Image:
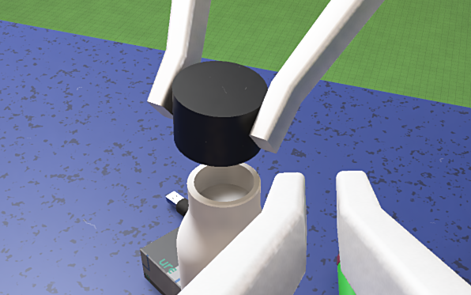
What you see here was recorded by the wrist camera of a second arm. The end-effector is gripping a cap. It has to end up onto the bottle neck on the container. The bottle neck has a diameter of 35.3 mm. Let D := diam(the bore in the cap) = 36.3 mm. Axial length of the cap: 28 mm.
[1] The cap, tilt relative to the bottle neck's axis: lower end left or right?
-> Left
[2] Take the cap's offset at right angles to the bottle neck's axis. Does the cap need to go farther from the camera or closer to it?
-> Closer to the camera, by 4 mm.
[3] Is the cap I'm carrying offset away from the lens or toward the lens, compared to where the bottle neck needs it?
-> It's offset away from the lens.
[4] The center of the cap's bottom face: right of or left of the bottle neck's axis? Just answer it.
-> Left
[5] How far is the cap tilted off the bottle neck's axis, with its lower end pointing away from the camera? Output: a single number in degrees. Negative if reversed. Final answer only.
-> 3
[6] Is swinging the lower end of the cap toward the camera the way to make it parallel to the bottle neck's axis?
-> Yes
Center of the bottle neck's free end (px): (224, 181)
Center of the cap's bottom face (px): (219, 137)
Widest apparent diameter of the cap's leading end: 89 px
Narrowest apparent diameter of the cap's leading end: 57 px
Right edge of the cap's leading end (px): (263, 138)
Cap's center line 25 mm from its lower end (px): (220, 92)
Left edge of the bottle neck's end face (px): (188, 182)
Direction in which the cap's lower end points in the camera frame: [-0.13, 0.70, 0.70]
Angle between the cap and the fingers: 54°
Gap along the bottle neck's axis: 23 mm
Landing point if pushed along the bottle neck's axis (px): (220, 176)
